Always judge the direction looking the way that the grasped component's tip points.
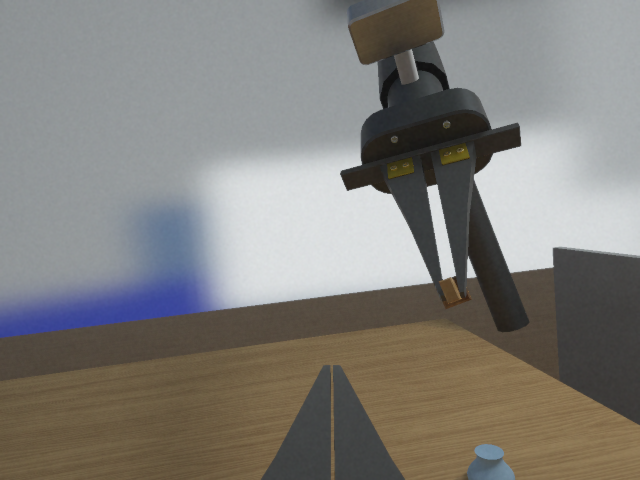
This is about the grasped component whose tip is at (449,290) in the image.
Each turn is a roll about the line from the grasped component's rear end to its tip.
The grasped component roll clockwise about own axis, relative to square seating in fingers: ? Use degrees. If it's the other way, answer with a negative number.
11

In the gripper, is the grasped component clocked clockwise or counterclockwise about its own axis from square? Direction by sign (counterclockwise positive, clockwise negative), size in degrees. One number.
-11
